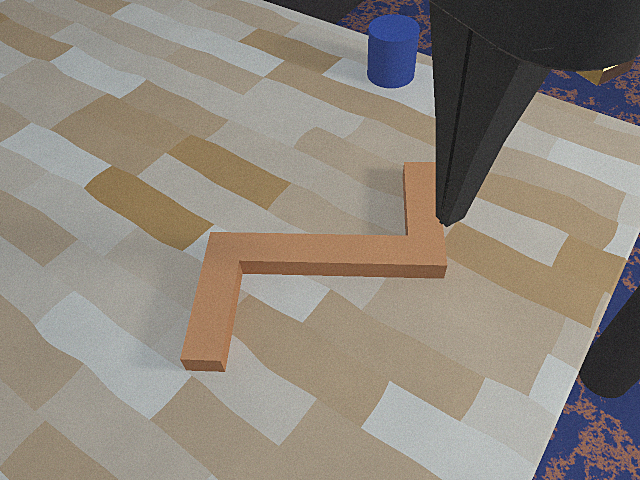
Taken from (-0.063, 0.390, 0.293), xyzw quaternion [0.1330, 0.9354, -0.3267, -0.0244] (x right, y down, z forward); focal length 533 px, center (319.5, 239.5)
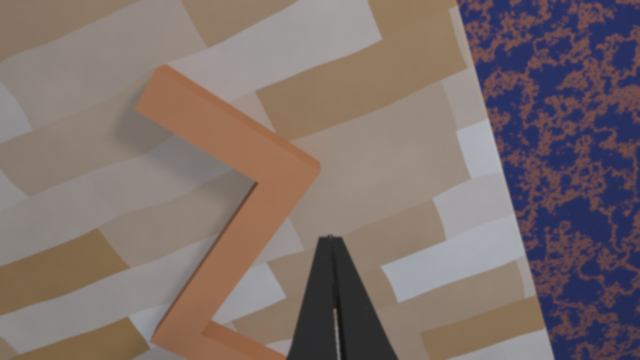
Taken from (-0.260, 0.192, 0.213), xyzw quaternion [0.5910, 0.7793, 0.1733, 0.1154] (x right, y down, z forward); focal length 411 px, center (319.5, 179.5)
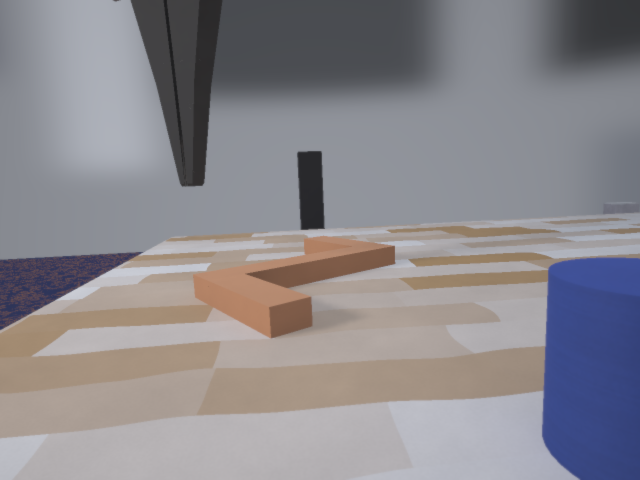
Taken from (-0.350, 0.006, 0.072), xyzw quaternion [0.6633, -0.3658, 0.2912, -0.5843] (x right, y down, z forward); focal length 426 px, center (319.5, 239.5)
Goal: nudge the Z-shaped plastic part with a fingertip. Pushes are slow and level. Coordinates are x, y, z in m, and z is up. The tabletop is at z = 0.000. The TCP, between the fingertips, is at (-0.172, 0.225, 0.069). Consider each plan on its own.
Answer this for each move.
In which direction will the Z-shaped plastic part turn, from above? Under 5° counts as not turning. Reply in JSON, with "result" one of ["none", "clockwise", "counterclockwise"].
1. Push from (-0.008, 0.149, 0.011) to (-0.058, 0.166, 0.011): {"result": "none"}
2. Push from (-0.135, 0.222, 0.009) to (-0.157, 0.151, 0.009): {"result": "counterclockwise"}
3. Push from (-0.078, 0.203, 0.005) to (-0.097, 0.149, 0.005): {"result": "clockwise"}
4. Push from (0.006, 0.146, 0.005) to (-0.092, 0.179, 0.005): {"result": "none"}
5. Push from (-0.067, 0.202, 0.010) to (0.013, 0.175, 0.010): {"result": "clockwise"}
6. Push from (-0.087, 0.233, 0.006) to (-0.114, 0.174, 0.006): {"result": "none"}
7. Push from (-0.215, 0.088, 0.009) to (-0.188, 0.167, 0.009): {"result": "clockwise"}
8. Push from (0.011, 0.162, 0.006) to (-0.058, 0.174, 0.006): {"result": "none"}
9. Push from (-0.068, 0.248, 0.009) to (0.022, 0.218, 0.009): {"result": "clockwise"}
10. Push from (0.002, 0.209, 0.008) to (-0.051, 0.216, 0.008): {"result": "counterclockwise"}
